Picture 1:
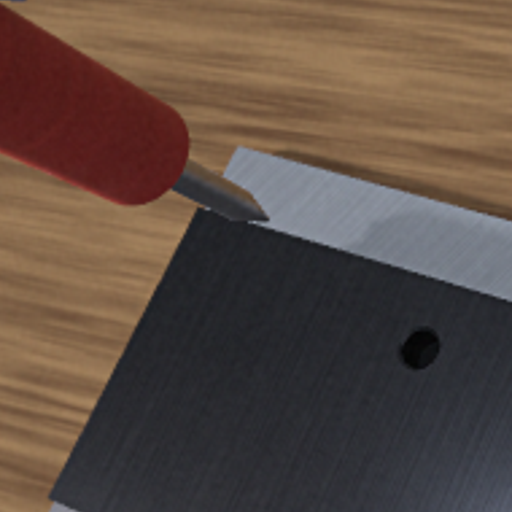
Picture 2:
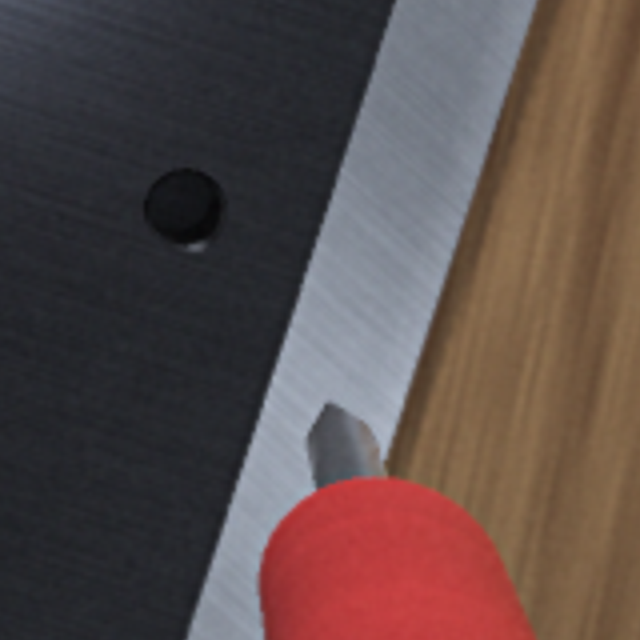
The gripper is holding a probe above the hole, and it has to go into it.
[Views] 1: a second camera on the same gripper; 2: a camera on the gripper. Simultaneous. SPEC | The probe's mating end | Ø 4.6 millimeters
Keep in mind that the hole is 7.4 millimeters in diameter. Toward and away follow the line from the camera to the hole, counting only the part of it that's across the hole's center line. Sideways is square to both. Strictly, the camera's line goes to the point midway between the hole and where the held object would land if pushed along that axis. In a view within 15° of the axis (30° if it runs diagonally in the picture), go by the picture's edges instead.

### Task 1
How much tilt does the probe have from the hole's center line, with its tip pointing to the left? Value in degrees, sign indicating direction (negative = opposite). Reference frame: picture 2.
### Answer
-8
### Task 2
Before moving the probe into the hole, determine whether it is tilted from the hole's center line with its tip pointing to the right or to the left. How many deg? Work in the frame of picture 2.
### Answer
right, 8 degrees
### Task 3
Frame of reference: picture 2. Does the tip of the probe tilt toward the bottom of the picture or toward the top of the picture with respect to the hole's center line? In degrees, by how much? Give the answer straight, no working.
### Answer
up, 4 degrees
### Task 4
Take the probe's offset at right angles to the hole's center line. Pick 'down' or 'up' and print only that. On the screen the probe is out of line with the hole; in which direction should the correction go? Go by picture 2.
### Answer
up
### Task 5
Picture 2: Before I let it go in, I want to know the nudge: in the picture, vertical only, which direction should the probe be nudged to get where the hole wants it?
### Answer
Up
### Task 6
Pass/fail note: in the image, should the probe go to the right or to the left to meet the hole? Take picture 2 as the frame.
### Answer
To the left
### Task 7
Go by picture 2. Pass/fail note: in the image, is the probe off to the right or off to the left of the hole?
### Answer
Off to the right
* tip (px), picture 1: (267, 219)
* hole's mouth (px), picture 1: (418, 347)
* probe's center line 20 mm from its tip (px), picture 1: (174, 170)
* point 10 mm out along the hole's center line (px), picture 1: (391, 330)
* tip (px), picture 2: (330, 405)
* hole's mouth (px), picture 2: (185, 210)
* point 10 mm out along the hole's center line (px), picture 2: (202, 232)
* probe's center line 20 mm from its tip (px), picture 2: (367, 539)
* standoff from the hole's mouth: 0.0507 m
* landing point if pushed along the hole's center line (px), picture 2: (206, 240)
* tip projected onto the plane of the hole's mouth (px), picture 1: (435, 336)
